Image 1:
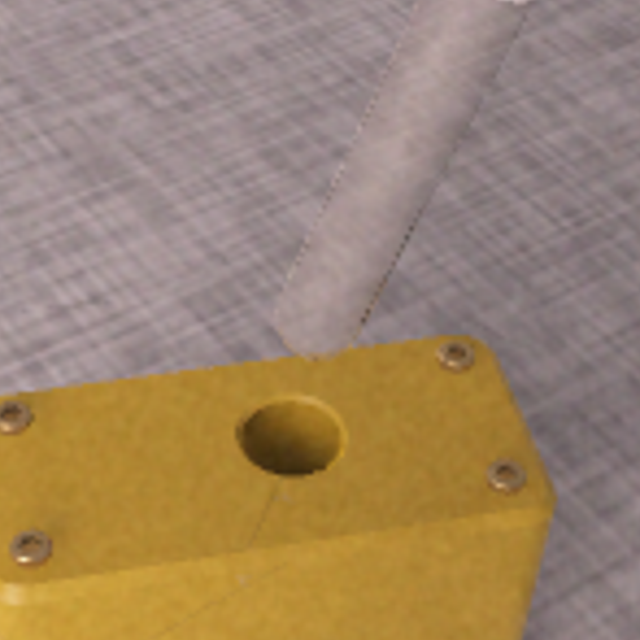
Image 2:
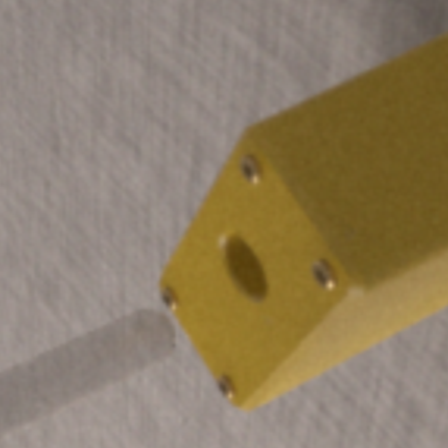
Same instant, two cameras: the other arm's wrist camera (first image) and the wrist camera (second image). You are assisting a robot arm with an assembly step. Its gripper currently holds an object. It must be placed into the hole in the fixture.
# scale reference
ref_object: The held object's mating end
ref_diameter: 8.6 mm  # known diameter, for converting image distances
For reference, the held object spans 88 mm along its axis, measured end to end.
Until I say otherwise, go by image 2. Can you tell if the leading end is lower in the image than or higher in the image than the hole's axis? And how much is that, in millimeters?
Lower, 3.0 mm
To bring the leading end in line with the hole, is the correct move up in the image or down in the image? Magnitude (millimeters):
Up, 3.0 mm
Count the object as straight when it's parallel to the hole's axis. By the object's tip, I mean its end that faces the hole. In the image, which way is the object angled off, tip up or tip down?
Tip down
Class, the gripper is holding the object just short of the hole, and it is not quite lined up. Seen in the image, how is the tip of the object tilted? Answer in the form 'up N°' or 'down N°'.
down 2°
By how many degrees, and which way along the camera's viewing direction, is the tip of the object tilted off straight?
18° away from the camera
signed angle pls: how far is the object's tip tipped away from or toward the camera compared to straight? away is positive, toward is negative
+18°
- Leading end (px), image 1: [303, 346]
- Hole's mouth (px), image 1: [291, 434]
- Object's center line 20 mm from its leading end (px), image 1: [380, 193]
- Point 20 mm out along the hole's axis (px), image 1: [298, 298]
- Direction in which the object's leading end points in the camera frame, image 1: [-0.34, 0.64, 0.69]
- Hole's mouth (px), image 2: [242, 267]
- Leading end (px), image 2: [166, 328]
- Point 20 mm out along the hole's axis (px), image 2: [136, 321]
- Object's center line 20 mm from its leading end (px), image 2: [70, 373]
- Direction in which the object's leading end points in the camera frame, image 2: [0.80, -0.29, 0.52]
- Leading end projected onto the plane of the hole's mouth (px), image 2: [253, 284]
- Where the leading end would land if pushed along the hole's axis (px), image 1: [297, 455]
